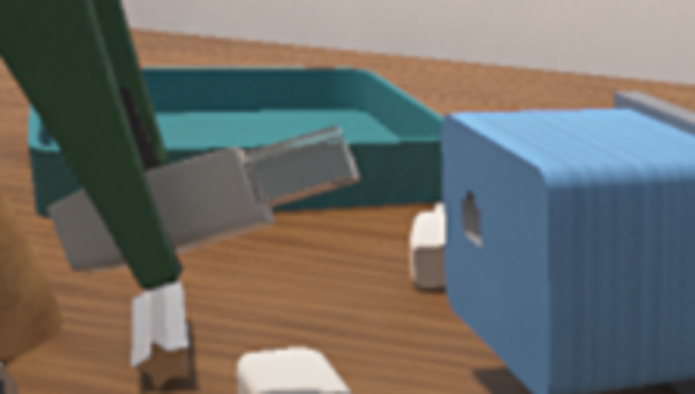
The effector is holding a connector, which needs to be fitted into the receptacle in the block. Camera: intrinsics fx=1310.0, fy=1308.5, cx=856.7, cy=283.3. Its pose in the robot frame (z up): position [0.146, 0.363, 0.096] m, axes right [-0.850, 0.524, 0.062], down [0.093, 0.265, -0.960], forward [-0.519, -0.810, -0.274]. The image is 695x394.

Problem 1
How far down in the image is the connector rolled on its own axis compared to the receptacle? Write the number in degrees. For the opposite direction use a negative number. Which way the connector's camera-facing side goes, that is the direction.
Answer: -19

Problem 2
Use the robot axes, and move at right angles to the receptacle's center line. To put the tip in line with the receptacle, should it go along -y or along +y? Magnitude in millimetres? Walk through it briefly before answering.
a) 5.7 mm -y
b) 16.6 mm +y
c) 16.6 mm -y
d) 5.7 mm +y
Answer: Move down in the image ≈ 12.2 mm, along [0.00, 0.22, -0.98]
Move farther from the camera ≈ 19.7 mm, along [0.00, -0.98, -0.22]
y: 12.2 × 0.22 + 19.7 × -0.98 = -16.6 mm
So: c

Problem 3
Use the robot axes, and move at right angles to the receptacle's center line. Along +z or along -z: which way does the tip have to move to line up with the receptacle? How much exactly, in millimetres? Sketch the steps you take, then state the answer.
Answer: Move down in the image ≈ 12.2 mm, along [0.00, 0.22, -0.98]
Move farther from the camera ≈ 19.7 mm, along [0.00, -0.98, -0.22]
z: 12.2 × -0.98 + 19.7 × -0.22 = -16.3 mm
So: 16.3 mm -z

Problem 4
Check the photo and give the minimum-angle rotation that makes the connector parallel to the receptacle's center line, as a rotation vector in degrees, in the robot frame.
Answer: [0, -17, 10]

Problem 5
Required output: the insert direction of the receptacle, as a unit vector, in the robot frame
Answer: [-1.00, 0.00, 0.00]

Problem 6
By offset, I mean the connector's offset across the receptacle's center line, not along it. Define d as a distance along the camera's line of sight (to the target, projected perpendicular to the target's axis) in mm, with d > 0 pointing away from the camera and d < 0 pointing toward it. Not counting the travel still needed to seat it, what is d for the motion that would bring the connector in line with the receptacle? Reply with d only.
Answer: 19.7

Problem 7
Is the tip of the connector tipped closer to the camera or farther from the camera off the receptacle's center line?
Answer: closer

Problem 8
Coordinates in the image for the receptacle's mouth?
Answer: (471, 221)

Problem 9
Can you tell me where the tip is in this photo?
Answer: (350, 158)

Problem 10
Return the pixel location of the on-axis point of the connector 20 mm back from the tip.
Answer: (225, 195)

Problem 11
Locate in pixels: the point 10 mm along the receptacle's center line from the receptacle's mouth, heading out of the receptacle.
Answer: (417, 225)

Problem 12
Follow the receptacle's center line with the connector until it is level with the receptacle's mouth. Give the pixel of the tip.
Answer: (496, 152)

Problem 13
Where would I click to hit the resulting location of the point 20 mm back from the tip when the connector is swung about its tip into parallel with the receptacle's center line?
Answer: (217, 164)

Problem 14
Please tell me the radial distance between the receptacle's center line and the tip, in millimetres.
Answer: 23.1
